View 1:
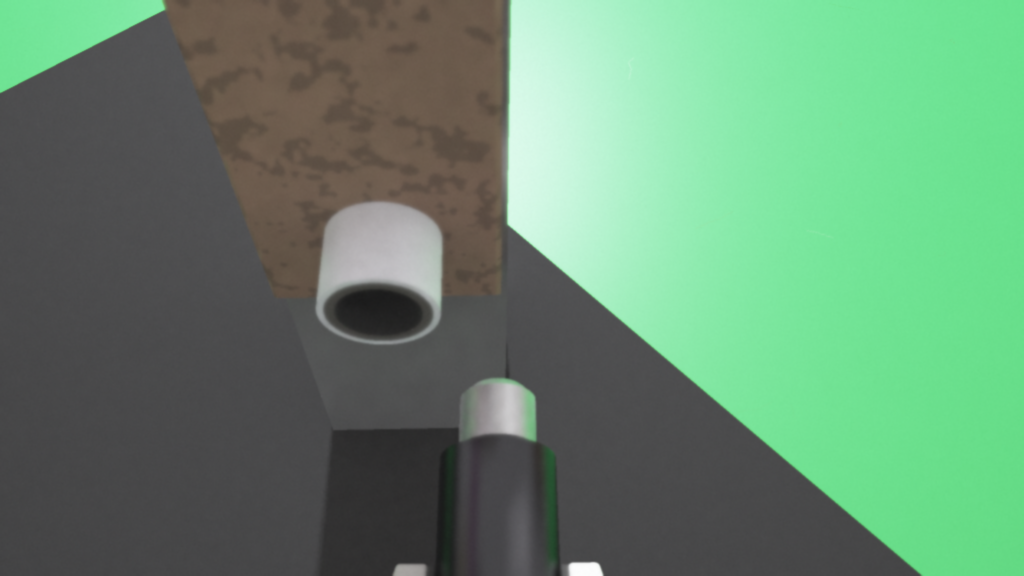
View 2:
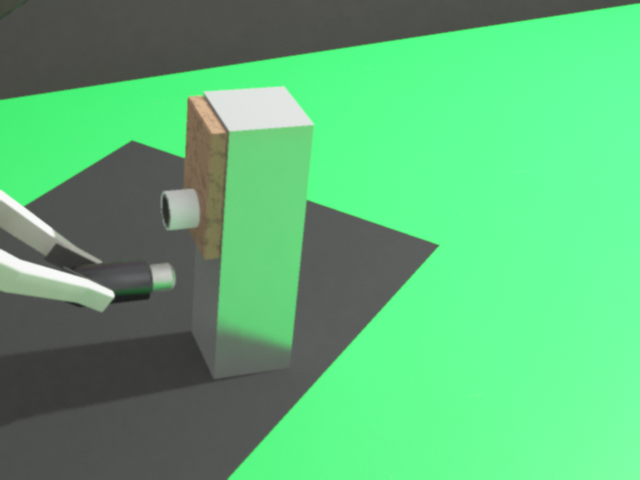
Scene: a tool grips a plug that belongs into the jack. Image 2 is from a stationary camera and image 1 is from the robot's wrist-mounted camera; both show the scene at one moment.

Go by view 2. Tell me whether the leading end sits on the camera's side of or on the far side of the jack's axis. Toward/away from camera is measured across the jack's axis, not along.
camera's side
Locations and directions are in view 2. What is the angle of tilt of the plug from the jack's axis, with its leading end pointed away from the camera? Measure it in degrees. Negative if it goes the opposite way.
-1
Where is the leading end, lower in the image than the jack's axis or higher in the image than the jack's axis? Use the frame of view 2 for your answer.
lower
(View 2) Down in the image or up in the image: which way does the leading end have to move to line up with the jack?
up
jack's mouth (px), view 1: (378, 313)
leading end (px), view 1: (497, 390)
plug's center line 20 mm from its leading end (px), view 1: (497, 492)
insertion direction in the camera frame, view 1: [-0.03, -0.83, 0.55]
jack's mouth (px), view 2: (165, 210)
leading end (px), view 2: (173, 276)
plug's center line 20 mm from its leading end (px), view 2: (134, 280)
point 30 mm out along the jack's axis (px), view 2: (107, 216)
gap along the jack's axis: 0.2 mm
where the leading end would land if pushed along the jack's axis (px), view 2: (173, 276)
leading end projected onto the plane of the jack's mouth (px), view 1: (497, 389)
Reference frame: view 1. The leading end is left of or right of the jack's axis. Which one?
right
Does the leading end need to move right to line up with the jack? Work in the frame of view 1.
no
